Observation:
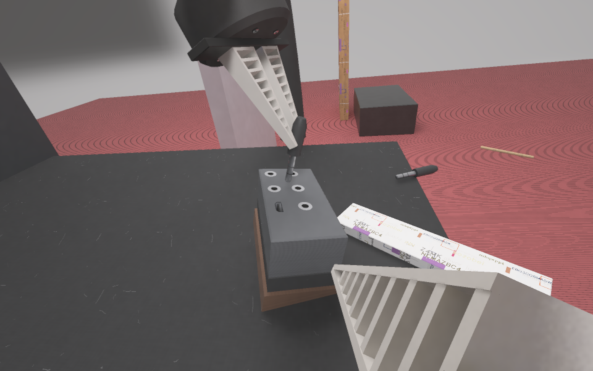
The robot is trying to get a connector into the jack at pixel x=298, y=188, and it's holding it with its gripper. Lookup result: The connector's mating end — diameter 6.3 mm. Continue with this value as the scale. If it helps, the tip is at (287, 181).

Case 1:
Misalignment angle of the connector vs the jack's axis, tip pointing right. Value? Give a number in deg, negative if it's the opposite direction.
-6
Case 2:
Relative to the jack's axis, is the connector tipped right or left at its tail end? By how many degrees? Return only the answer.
right, 6°
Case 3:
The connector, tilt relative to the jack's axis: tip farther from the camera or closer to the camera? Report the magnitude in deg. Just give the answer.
0°
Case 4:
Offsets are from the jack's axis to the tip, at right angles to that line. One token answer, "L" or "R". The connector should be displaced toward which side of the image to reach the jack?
R
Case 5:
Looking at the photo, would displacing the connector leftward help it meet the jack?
No
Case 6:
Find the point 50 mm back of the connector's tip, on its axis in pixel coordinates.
(298, 133)
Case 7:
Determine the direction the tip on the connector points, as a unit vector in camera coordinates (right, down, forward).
[-0.21, 0.85, 0.48]
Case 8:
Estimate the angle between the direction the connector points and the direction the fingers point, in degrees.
40°
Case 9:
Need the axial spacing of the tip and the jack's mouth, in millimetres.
4.5 mm
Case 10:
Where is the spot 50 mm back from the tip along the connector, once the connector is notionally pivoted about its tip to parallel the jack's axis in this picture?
(291, 132)
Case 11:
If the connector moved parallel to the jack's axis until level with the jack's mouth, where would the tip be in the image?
(287, 184)
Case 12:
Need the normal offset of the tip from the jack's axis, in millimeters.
11.8 mm
